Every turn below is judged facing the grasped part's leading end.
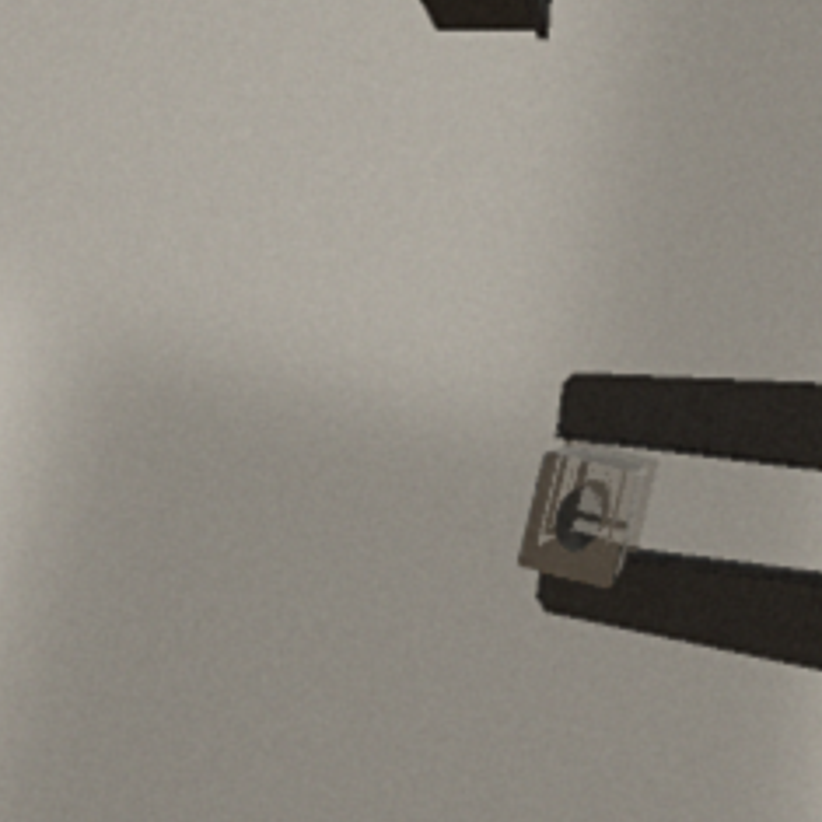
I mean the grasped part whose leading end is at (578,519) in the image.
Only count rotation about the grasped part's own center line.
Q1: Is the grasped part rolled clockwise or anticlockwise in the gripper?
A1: clockwise
